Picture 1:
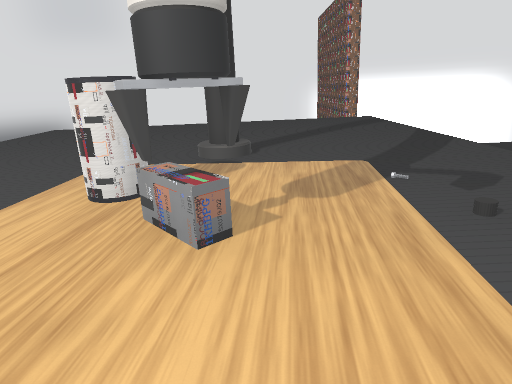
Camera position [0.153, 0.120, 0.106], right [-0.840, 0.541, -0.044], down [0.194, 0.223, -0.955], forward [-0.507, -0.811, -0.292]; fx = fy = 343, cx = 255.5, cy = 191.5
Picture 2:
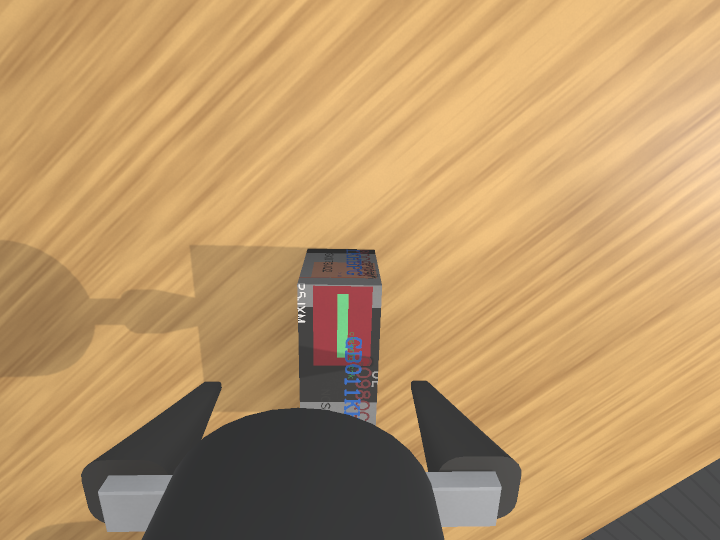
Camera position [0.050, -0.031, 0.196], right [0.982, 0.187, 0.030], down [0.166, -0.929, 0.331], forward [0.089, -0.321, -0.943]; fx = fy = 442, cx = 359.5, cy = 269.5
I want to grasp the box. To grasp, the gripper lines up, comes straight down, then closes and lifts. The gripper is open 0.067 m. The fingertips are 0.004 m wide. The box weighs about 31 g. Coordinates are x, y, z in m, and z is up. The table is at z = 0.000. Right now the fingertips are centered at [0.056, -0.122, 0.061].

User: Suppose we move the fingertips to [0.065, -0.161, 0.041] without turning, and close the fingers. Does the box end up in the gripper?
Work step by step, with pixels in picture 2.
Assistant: Open fingertips: [248, 438] and [405, 436]
Their height above the table: 0.041 m
Way in: clear.
The fingers overlap it by 0.004 m from their tips.
Width at the pads: 0.030 m
Once gripped, the pads press on it head-on.
Weight: about 31 g
Center of mass: [339, 357], 0.028 m horizontally from the middle of where it's gripped
The pads can hold that.
Answer: Yes.

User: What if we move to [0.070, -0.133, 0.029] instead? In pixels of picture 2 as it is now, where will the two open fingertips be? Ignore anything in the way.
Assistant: [273, 367] and [427, 366]

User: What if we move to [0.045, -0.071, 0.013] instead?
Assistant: [235, 211] and [395, 212]
